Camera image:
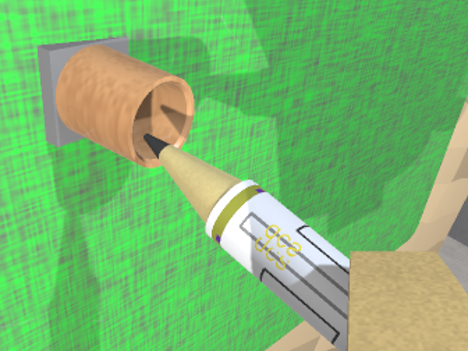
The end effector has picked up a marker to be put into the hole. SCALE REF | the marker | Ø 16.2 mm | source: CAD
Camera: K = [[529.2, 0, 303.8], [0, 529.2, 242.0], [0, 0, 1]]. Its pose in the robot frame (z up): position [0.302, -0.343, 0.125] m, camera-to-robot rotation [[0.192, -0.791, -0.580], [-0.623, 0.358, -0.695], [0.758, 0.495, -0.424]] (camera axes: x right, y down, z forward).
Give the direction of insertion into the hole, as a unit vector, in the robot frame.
[0.00, 0.16, -0.99]

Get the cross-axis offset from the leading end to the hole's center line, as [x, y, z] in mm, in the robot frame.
[0.4, -7.9, -1.3]

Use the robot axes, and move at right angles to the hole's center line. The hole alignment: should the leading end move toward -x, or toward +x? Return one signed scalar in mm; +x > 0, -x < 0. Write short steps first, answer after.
Move toward the bottom of the picture ≈ -4.7 mm, along [-0.84, 0.54, 0.09]
Move further from the camera ≈ 6.5 mm, along [-0.55, -0.82, -0.14]
x: -4.7 × -0.84 + 6.5 × -0.55 = 0.4 mm
Answer: 0.4

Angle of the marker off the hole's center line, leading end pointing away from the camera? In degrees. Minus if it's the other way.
-3

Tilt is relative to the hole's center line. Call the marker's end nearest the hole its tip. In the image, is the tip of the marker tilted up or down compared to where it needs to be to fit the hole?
up

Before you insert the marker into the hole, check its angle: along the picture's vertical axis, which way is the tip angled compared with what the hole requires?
Up

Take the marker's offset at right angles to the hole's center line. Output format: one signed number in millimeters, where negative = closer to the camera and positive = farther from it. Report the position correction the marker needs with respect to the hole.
6.5

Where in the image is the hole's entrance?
(163, 123)

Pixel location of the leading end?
(146, 136)

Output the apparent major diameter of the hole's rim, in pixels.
79

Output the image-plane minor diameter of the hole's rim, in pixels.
49

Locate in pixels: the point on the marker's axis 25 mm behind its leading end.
(219, 198)

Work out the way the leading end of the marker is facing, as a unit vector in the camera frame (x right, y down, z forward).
[-0.75, -0.62, 0.24]

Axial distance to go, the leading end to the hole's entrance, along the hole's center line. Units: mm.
1.7 mm

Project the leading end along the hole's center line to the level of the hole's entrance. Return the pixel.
(140, 133)

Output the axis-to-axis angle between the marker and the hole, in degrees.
13
